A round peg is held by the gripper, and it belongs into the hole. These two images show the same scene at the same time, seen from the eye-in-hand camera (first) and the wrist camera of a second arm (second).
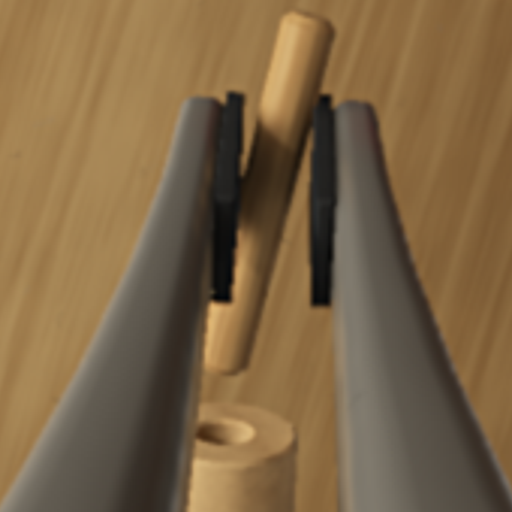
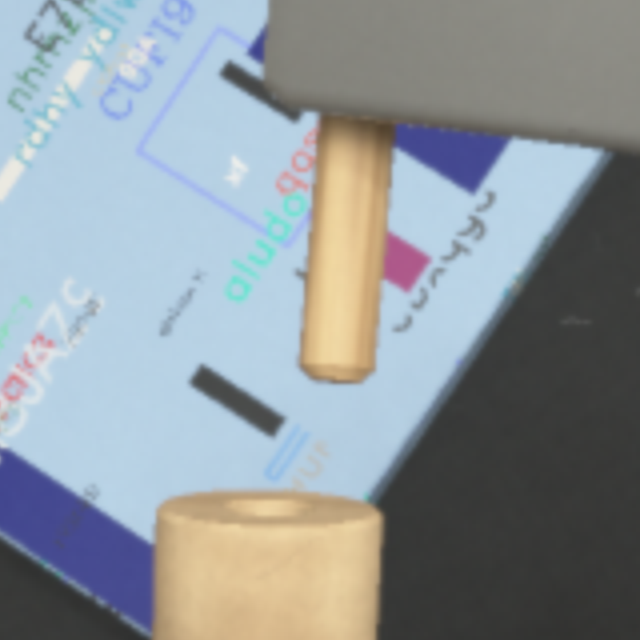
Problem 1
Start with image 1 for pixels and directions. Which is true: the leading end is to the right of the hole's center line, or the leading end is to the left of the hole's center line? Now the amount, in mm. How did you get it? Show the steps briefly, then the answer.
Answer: Leading end at [221, 368], hole at [222, 431]
Gap along the axis ≈ 8.0 mm
Pushed straight in, it lands at [218, 450]
Its miss has a component of 3.1 px to the left
Scale that way ≈ 10.88 px/mm
Offset = 3.1 / 10.88 = 0.3 mm
So: 0.3 mm left

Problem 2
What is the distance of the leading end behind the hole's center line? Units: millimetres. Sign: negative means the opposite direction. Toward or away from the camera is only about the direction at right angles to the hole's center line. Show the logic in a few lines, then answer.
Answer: Image 1: leading end at [221, 368], hole at [222, 431]
Image 2: leading end at [335, 381], hole at [268, 507]
Let g be the gap along the axis, d the offset away from image 1's camera, and s the offset to the right in image 1
s ≈ -0.3 mm
In image 1 it looks 5.6 mm out along the axis: 0.91 g + 0.41 d = 5.6
In image 2 it looks 3.7 mm across the axis (right is positive): -0.92 d + 0.39 s = 3.7
Solving: g = 8.0 mm, d = -4.1 mm
So: -4.1

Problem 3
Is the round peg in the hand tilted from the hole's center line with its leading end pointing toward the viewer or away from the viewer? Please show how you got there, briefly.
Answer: If it were straight, the round peg would be seen about 68° from end-on
It's seen about 70° from end-on
Its back end leans 70 - 68 = 2° away from the viewer, so its leading end points toward the viewer
So: Toward
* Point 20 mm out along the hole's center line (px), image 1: [229, 225]
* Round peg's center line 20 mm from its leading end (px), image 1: [276, 155]
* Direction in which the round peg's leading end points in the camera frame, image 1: [-0.22, 0.91, 0.35]
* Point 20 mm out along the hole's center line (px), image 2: [281, 168]
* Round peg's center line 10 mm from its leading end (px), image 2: [349, 209]
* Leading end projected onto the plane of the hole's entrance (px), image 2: [329, 514]
